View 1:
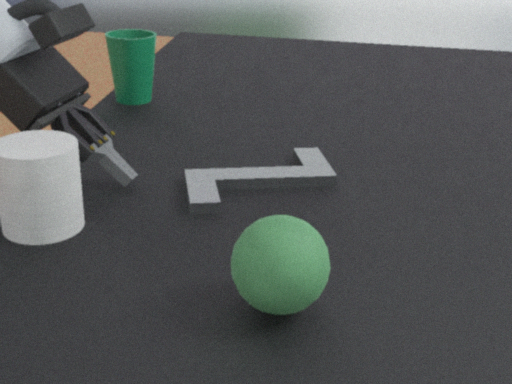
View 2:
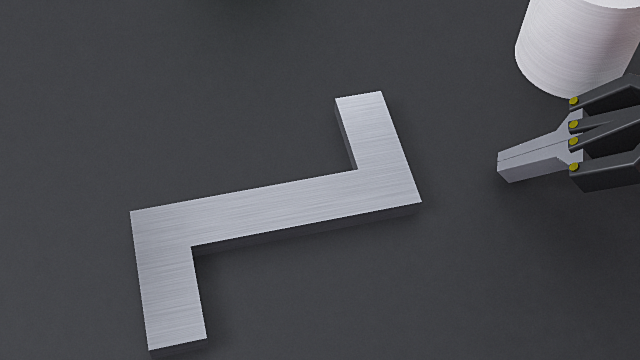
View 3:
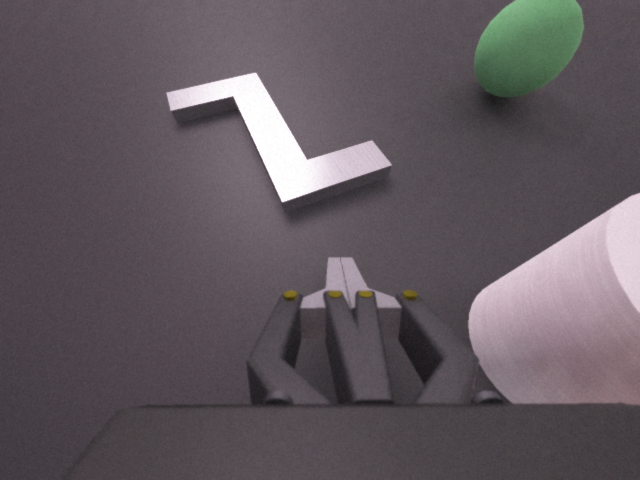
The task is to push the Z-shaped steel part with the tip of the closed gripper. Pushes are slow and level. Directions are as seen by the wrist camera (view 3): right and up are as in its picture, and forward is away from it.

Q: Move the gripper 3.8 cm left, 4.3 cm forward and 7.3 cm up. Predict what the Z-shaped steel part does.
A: It slides along with almost no turn.

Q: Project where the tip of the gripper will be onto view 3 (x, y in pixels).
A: (278, 153)
